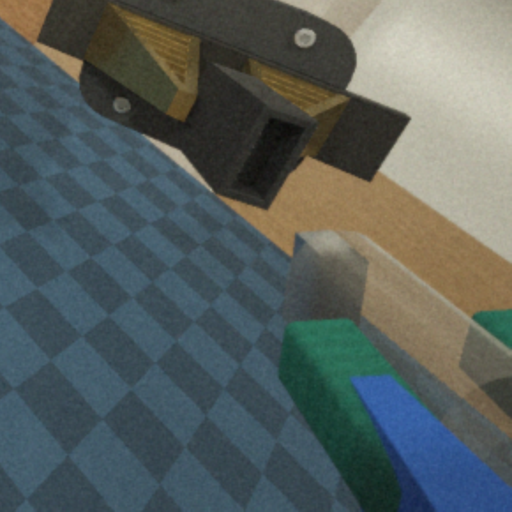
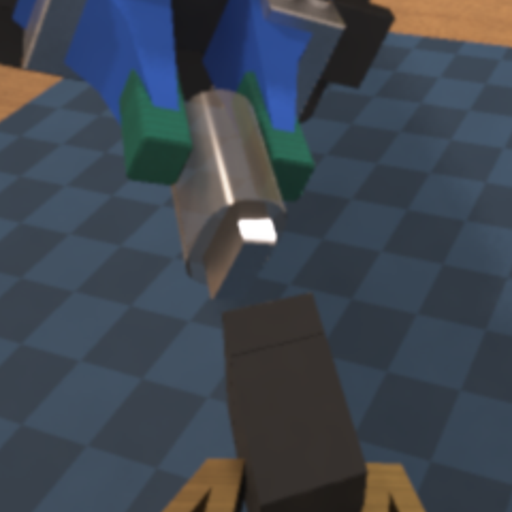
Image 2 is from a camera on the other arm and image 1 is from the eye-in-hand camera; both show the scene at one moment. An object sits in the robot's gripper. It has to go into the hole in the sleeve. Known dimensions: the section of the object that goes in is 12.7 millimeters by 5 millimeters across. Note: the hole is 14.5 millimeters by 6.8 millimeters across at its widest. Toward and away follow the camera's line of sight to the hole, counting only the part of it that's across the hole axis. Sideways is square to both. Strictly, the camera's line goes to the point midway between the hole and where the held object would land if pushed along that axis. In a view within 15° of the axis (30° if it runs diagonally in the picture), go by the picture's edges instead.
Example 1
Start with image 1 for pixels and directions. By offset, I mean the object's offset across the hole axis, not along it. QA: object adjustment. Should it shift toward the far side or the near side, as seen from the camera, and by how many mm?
Near side, 3 mm

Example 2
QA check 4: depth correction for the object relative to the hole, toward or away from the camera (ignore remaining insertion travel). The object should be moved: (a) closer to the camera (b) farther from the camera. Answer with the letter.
a

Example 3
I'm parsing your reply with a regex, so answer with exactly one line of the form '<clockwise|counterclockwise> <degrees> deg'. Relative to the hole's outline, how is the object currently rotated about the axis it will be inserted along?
counterclockwise 23 deg

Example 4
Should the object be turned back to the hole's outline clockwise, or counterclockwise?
clockwise

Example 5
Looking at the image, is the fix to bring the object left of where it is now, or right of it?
The fix is to bring it right.

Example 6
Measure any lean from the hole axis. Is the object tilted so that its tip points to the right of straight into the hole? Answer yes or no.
no
